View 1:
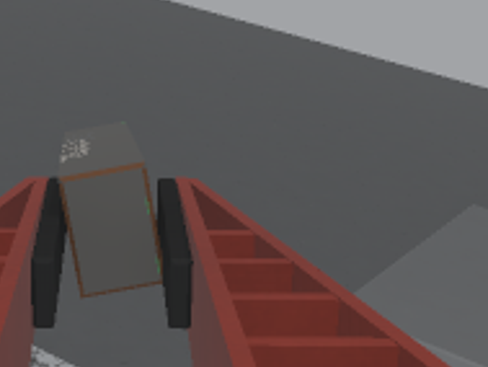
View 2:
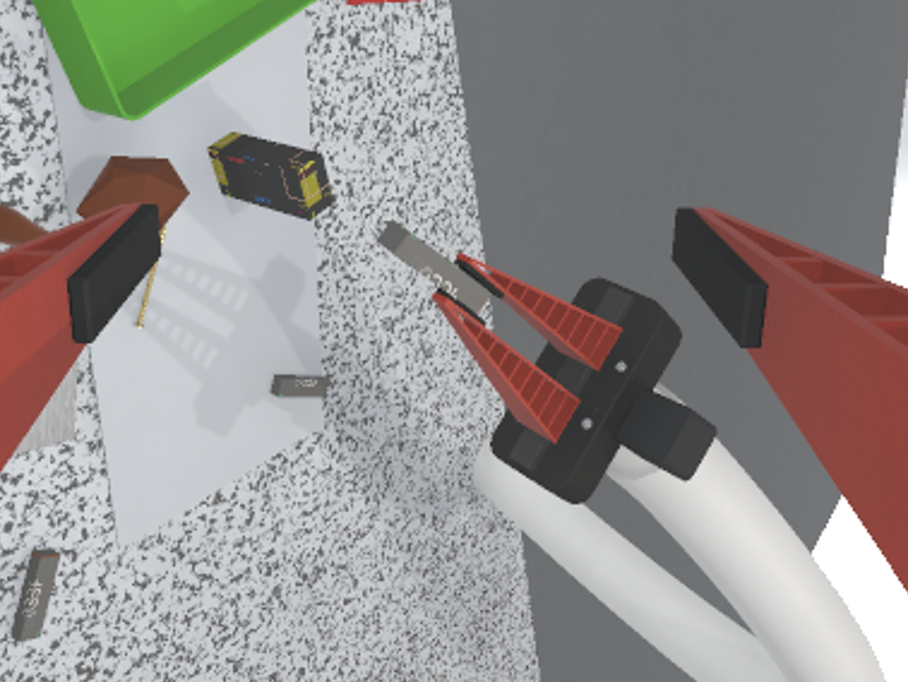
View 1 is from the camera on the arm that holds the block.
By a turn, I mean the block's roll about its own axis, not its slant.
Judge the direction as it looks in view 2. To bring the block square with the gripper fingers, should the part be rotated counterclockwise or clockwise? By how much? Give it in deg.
11 degrees counterclockwise
